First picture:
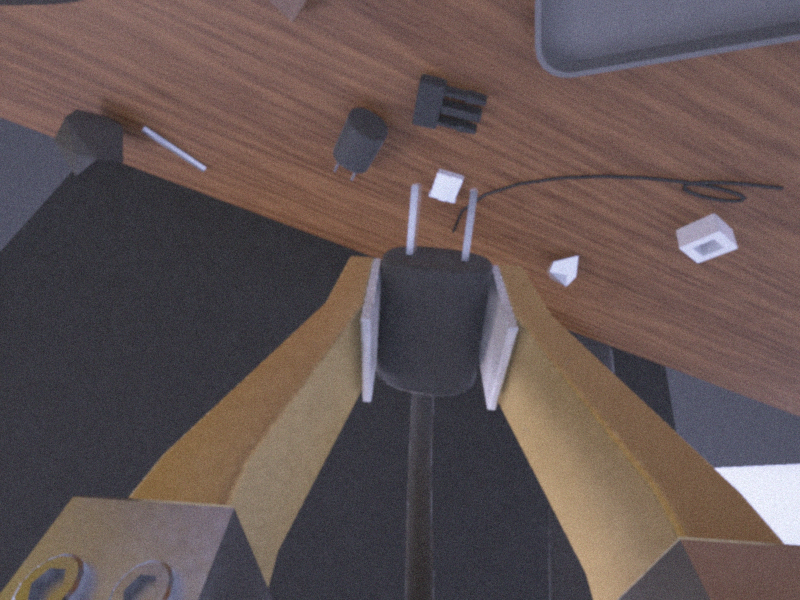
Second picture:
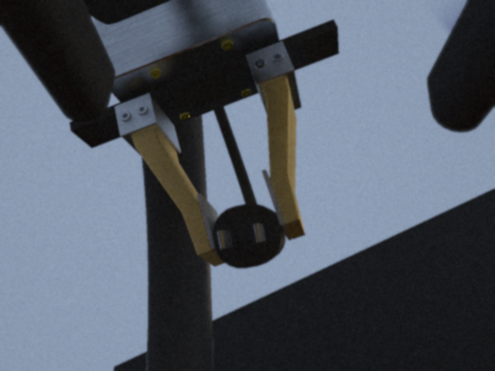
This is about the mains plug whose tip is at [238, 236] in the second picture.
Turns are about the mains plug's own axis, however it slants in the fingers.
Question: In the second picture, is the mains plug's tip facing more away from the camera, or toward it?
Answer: toward
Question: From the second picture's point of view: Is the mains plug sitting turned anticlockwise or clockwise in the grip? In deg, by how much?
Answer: 8 degrees clockwise
